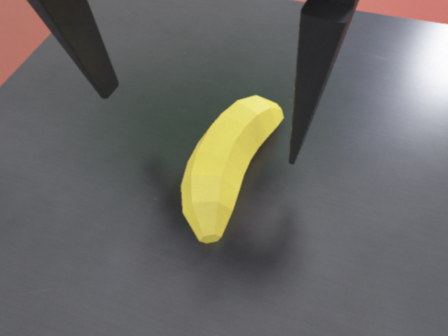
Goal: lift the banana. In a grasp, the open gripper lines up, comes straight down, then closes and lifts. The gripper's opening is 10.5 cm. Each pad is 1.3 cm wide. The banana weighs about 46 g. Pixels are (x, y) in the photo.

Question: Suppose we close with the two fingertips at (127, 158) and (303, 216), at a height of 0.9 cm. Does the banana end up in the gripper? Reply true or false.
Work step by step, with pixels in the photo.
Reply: Way in: clear.
The fingers overlap it by 1.9 cm from their tips.
Width at the pads: 3.2 cm
Once gripped, the pads press on it about 5° from head-on.
Weight: about 46 g
Center of mass: (229, 153), 2.2 cm horizontally from the middle of where it's gripped
The pads can hold that.
Answer: true
